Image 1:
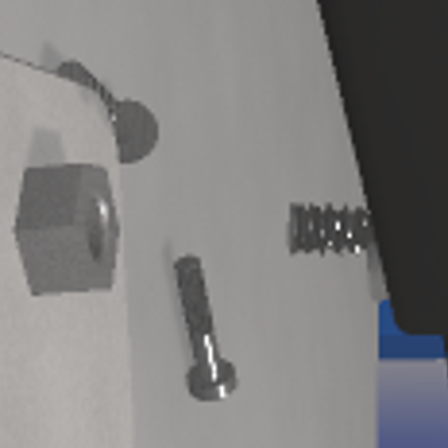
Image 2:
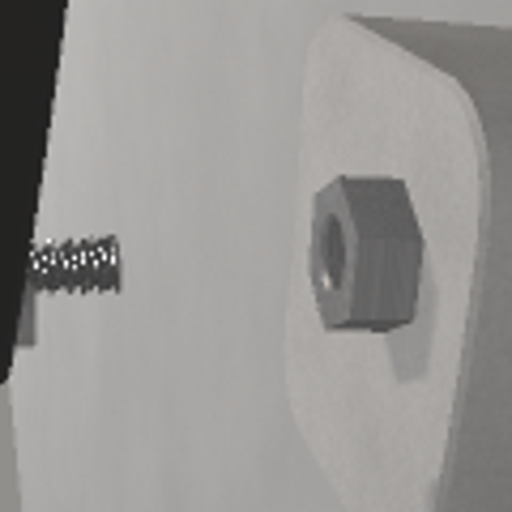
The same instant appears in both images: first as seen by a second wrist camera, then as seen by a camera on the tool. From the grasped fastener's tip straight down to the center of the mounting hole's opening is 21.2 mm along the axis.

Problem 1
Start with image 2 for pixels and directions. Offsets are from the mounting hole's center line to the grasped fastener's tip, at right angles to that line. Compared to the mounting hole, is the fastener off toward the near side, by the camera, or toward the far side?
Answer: Toward the far side, 2 mm.

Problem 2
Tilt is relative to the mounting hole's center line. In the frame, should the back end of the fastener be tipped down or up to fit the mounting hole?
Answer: up

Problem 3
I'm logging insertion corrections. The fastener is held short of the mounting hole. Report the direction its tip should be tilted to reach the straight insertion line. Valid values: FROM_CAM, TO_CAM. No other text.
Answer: FROM_CAM

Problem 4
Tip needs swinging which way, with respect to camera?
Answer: Away from the camera.
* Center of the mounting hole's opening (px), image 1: (97, 227)
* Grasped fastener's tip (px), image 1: (290, 228)
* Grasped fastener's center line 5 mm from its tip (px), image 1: (336, 229)
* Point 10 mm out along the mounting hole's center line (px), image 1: (185, 220)
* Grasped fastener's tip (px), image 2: (118, 263)
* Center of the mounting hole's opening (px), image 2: (331, 254)
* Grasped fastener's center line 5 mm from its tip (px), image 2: (67, 267)
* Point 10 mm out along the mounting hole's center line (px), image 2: (235, 252)
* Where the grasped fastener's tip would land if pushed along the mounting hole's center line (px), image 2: (325, 267)
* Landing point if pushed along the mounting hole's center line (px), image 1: (103, 240)

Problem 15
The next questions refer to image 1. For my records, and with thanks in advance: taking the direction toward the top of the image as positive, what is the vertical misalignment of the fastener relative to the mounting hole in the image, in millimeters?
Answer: -2 mm

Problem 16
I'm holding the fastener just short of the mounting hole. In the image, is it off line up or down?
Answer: down
